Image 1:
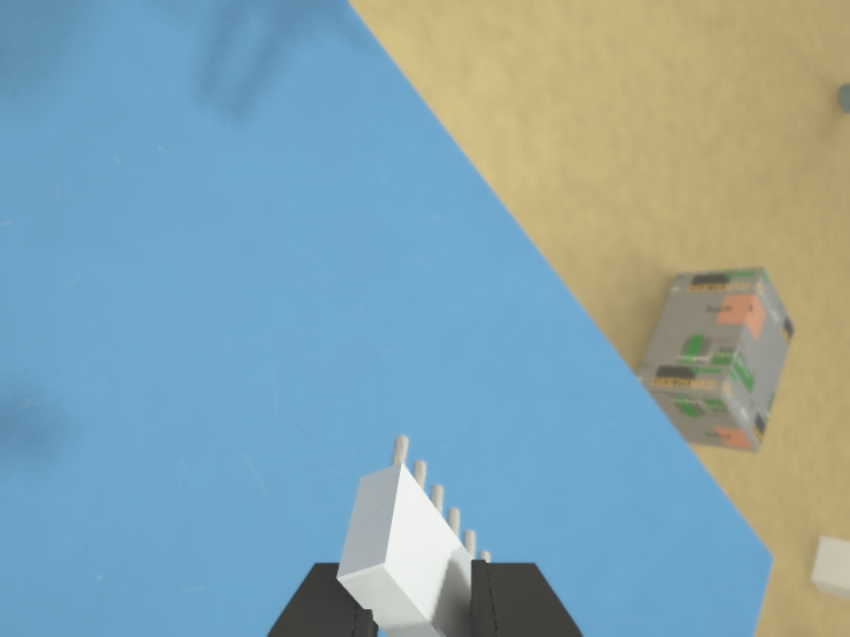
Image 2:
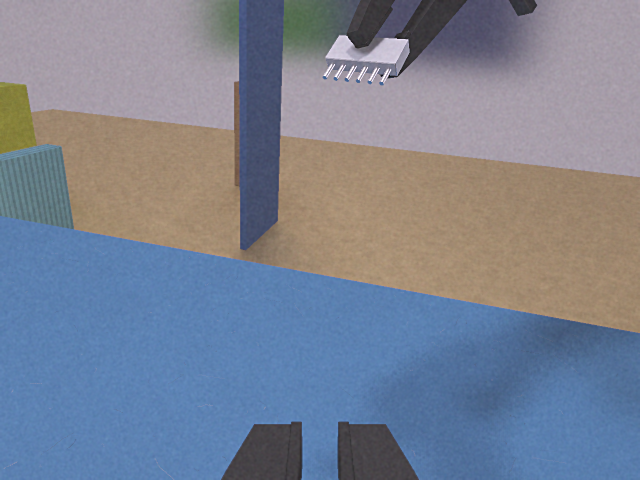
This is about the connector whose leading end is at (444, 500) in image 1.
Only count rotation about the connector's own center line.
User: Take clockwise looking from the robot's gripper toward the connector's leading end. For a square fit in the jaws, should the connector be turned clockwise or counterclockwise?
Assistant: Clockwise

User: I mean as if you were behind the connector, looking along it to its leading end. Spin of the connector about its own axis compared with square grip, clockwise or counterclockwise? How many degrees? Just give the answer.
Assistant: 29° counterclockwise

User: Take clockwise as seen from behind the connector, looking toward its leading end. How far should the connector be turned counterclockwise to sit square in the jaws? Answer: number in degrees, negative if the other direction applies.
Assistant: -29

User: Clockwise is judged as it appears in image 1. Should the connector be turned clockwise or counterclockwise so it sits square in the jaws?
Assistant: Clockwise

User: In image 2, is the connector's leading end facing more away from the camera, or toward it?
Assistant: Toward
